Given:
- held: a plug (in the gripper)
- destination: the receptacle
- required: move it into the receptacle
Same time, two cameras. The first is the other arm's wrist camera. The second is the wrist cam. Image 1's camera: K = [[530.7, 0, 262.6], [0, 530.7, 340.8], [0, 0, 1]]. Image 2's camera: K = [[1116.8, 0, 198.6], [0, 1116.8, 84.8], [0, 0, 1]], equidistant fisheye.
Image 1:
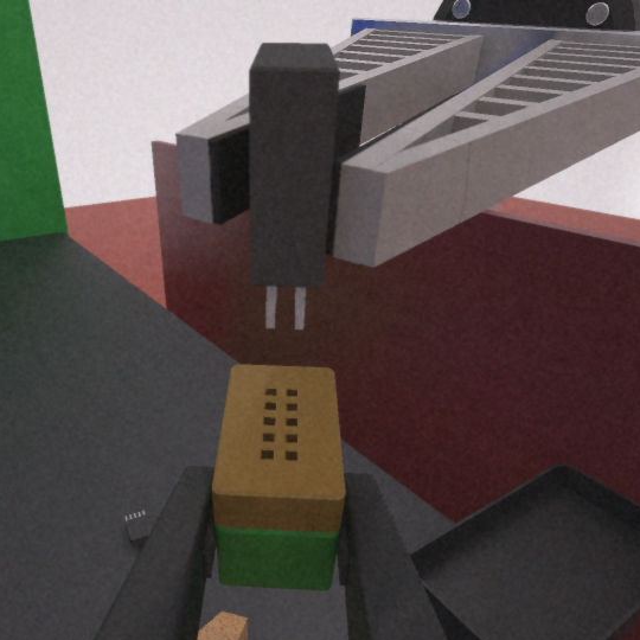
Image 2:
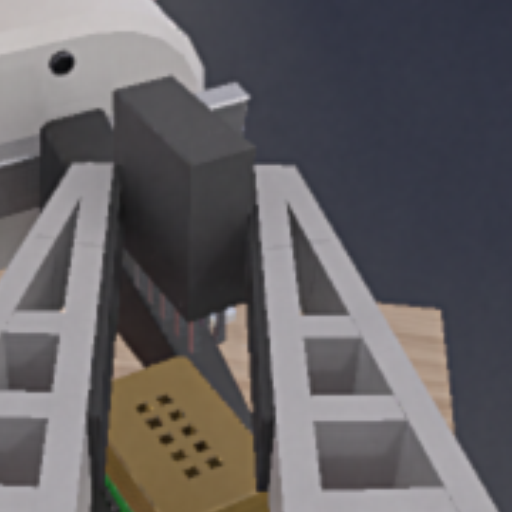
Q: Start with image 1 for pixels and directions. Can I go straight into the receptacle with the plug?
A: Yes. It's lined up and straight, so slide it straight in.
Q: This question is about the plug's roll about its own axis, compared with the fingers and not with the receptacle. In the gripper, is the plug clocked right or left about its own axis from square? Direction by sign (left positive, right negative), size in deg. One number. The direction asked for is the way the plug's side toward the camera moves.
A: -30
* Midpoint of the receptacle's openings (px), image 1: (280, 420)
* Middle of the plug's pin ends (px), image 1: (285, 297)
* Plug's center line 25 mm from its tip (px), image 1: (293, 92)
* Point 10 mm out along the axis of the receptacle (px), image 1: (282, 370)
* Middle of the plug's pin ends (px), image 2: (179, 313)
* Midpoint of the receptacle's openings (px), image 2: (177, 434)
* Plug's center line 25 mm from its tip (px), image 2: (180, 144)
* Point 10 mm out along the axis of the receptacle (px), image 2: (178, 382)
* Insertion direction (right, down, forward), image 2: [-0.02, 0.88, 0.48]
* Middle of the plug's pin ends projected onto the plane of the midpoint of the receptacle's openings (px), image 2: (177, 435)
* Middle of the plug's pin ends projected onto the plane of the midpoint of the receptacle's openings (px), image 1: (281, 419)
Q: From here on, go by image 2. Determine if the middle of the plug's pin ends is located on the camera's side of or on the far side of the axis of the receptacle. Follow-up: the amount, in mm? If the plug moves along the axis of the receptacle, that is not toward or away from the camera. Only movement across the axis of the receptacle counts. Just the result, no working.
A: Camera's side, 0.2 mm
